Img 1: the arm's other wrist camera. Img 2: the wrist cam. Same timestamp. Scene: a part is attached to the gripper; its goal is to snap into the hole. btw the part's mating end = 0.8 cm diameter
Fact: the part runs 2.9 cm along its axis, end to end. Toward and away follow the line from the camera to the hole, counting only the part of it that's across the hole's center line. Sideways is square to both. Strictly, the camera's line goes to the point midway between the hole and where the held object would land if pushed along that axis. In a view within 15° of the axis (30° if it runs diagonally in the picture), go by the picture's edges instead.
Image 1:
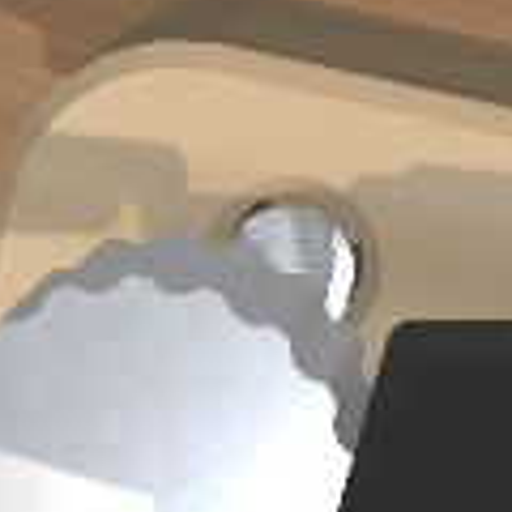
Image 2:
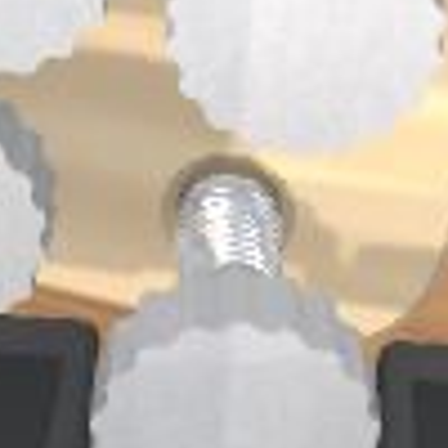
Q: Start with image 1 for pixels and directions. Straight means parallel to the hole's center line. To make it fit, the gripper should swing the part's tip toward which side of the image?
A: Left
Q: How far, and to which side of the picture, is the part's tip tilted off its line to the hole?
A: 3° to the right
